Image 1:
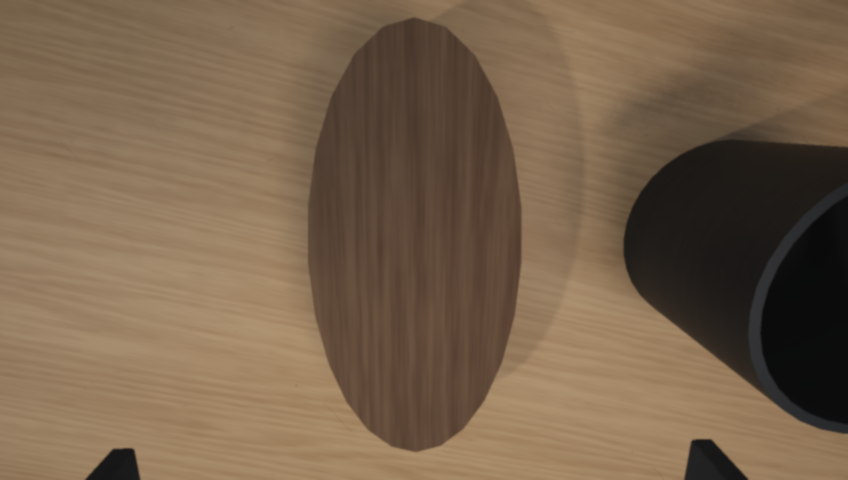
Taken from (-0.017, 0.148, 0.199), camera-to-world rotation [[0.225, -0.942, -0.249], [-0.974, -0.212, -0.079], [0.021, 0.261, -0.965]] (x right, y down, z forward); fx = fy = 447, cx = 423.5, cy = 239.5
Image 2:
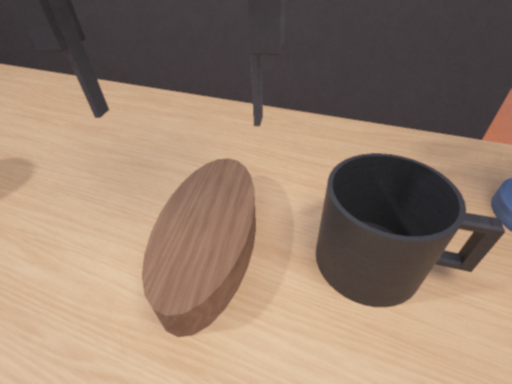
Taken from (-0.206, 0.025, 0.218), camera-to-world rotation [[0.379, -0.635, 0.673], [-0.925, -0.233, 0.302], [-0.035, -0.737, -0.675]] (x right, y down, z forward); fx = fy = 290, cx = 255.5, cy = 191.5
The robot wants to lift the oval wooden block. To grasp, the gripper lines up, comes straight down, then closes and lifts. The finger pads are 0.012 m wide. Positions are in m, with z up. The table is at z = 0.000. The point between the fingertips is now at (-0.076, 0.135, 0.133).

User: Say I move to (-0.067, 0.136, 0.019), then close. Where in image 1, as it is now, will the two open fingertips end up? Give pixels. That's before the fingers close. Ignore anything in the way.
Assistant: (299, 248) and (530, 246)

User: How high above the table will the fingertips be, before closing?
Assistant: 0.019 m

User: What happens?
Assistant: It's held firmly, and lifts cleanly.

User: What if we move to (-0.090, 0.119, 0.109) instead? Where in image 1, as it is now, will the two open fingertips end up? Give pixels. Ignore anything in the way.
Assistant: (264, 459) and (667, 453)

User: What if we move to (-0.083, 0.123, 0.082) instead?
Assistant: (281, 367) and (610, 363)
